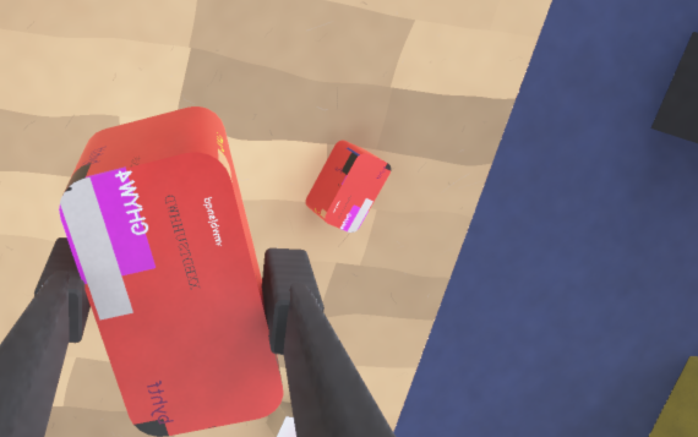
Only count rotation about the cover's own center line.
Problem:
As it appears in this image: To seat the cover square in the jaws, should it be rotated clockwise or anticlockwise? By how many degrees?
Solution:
Clockwise, 17.3°
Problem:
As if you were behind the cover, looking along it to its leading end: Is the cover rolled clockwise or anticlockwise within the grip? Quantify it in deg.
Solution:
Anticlockwise, 17.3°
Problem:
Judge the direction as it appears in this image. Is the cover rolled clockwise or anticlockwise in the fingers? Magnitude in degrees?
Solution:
Anticlockwise, 17.3°
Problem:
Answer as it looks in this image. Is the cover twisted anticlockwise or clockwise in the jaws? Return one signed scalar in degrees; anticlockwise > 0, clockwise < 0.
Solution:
+17.3
